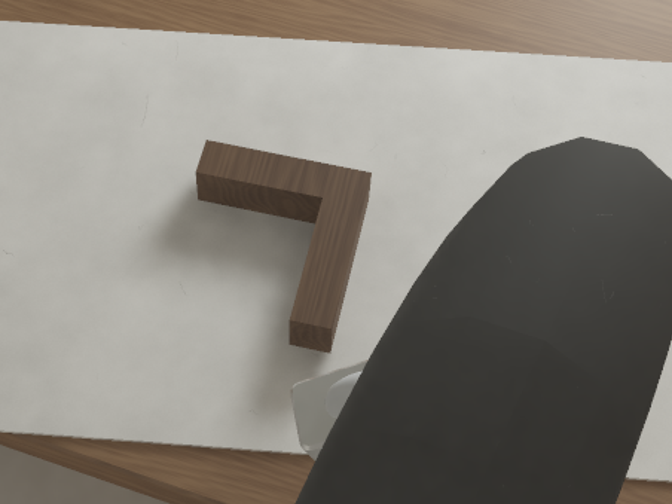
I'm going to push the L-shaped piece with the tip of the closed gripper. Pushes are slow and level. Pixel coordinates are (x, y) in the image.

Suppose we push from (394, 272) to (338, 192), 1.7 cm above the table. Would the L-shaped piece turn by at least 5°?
Yes

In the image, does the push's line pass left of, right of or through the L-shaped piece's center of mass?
Right of it

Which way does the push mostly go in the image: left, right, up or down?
up
